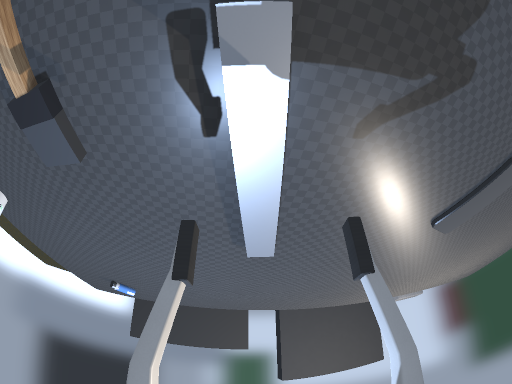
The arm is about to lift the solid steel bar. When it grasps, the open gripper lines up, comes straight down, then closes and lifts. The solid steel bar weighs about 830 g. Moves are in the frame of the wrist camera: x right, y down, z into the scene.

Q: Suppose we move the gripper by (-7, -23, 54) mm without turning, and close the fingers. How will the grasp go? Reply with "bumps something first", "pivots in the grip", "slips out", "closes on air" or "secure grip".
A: secure grip
